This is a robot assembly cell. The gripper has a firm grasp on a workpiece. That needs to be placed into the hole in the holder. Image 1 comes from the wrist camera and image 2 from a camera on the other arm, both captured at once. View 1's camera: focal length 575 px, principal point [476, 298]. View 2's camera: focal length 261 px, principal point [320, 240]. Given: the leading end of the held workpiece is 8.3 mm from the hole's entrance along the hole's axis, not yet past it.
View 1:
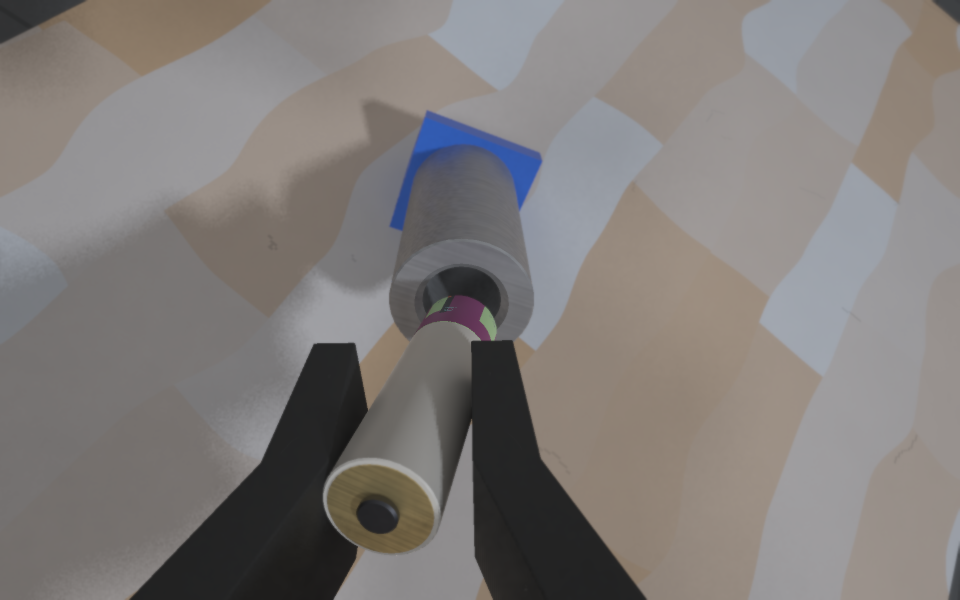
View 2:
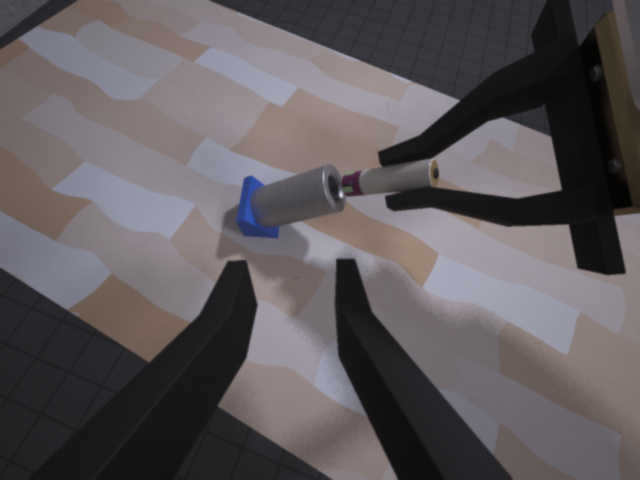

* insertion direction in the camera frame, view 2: [-0.86, 0.15, 0.49]

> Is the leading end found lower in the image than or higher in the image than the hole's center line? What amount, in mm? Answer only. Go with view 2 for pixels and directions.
0 mm

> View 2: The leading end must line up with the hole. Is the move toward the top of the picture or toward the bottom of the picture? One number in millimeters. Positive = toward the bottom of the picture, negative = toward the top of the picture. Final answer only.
0
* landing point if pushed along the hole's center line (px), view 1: [461, 305]
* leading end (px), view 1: [460, 328]
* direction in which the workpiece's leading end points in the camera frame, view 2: [-0.76, -0.03, 0.65]
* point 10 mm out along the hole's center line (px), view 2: [350, 184]
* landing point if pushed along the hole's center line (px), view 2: [335, 188]
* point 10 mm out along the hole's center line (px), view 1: [461, 333]
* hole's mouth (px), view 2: [335, 188]
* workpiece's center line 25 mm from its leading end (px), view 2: [386, 179]

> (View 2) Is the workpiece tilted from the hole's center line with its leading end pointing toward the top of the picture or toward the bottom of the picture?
up

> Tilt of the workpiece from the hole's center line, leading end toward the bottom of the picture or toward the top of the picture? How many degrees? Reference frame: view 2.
up, 6.8°
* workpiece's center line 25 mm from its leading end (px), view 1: [430, 396]
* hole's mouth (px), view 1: [461, 304]
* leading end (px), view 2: [347, 184]

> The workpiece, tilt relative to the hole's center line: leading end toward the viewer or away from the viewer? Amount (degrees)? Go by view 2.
away, 13.0°

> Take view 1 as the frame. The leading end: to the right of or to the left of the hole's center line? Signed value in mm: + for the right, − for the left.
0

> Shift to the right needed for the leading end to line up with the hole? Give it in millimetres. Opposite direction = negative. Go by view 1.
0

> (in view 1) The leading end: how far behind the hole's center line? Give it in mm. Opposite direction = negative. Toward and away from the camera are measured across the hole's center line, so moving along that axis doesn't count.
0
